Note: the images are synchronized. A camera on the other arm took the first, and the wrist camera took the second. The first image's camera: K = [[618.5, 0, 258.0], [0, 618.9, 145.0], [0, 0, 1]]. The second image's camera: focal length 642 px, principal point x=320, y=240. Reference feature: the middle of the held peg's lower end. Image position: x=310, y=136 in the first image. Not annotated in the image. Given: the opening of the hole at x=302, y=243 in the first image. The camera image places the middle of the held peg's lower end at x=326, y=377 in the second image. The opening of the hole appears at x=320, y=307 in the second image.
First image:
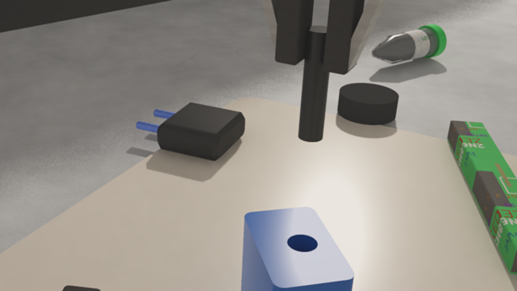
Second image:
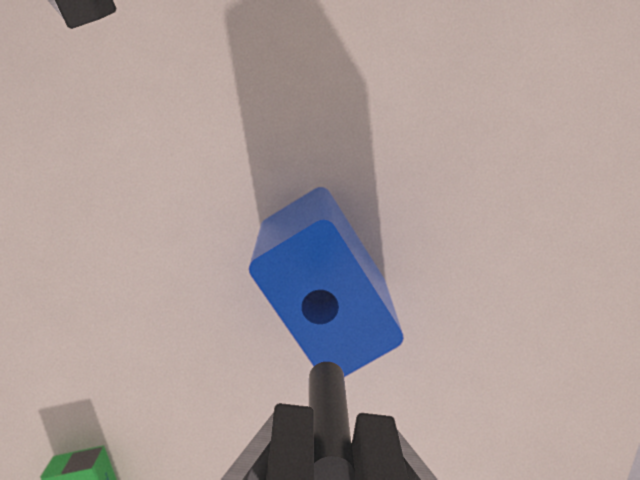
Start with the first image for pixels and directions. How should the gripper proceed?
It's lined up and straight, so push it straight in.
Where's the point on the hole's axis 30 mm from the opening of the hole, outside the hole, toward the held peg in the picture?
x=310, y=155
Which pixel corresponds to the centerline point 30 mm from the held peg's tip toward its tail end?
x=320, y=32
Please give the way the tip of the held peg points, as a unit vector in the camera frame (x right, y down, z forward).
[-0.05, 0.90, 0.43]
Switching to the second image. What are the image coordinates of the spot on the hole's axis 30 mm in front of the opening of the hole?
x=322, y=362
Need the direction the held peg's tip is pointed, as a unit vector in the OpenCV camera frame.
[-0.02, -0.28, 0.96]
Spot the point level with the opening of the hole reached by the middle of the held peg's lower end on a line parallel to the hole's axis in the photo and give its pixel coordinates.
x=322, y=309
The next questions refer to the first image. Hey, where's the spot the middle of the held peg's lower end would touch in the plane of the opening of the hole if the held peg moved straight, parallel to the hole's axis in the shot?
x=300, y=241
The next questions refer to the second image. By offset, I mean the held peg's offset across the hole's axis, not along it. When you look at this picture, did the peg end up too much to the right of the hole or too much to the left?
right
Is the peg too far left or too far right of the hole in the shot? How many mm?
Right, 1 mm
